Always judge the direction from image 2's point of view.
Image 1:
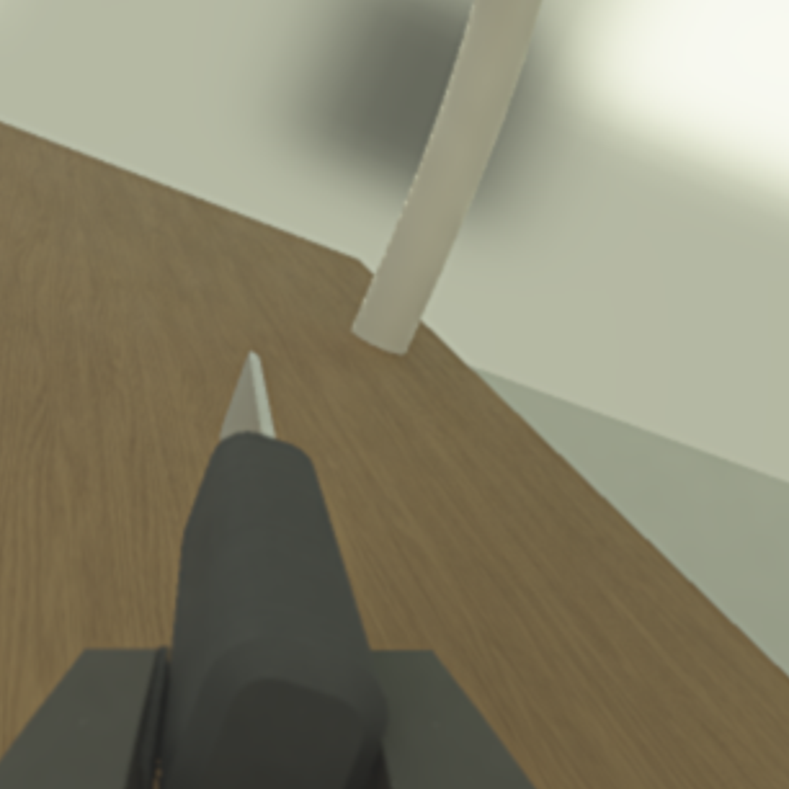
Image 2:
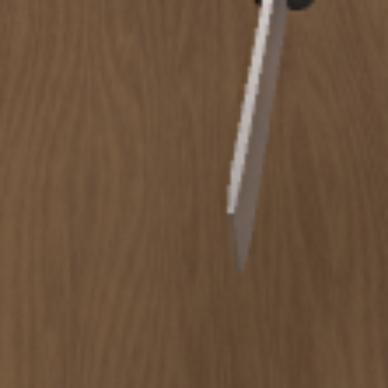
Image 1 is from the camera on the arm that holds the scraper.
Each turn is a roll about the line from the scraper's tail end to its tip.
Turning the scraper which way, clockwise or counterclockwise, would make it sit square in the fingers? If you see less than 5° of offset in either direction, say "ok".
Clockwise
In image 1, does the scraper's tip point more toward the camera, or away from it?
Away
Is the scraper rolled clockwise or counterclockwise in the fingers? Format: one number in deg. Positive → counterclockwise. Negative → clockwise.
+19.7
